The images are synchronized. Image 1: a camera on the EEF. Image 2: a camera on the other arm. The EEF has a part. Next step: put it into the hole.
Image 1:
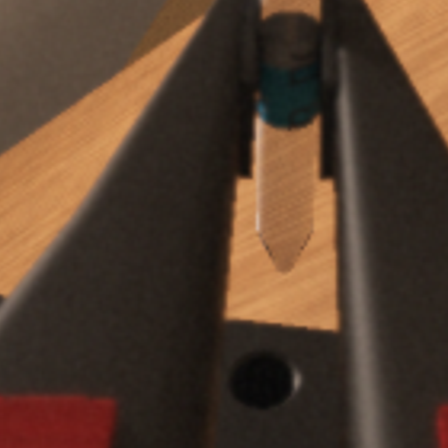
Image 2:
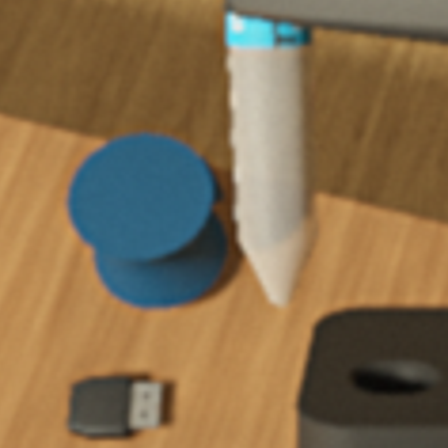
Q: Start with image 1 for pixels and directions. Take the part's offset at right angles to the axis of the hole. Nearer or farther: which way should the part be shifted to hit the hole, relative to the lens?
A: Nearer
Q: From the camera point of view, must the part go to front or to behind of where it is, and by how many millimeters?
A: To front, 12 mm
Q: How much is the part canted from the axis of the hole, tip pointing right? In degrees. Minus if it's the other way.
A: 0
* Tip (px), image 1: [283, 268]
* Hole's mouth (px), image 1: [263, 378]
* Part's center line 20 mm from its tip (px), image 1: [286, 155]
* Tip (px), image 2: [281, 301]
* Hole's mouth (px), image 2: [394, 377]
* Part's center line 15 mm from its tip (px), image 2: [276, 163]
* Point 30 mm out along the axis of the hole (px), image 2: [392, 99]
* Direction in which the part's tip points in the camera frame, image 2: [0.00, 0.94, 0.35]
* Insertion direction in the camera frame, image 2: [0.00, 0.94, 0.35]
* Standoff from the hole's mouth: 8 mm
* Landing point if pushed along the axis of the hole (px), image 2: [284, 373]
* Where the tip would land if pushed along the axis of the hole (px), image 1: [282, 313]
